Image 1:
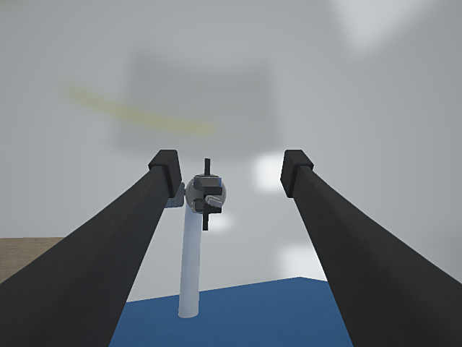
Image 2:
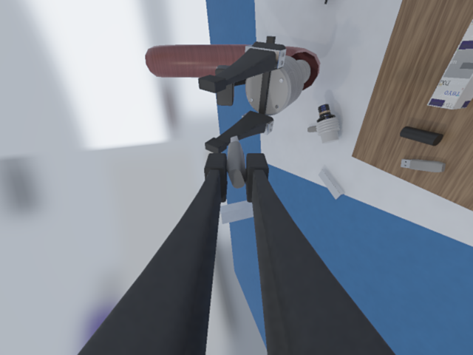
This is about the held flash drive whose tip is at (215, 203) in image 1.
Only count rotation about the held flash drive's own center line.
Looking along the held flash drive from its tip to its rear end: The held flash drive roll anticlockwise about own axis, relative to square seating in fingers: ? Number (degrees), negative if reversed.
-18.5

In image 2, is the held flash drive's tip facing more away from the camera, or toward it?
away
